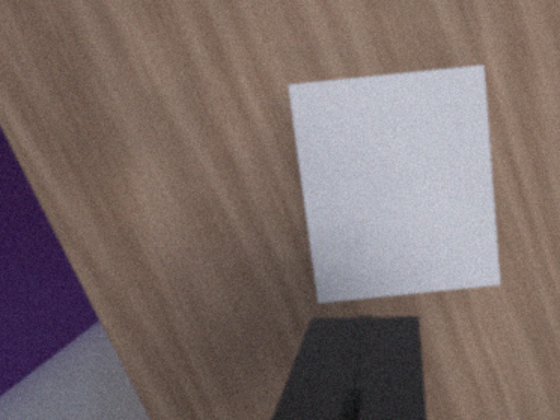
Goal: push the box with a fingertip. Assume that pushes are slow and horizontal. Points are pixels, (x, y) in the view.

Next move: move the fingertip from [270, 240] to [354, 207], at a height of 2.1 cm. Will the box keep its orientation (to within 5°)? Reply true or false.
true
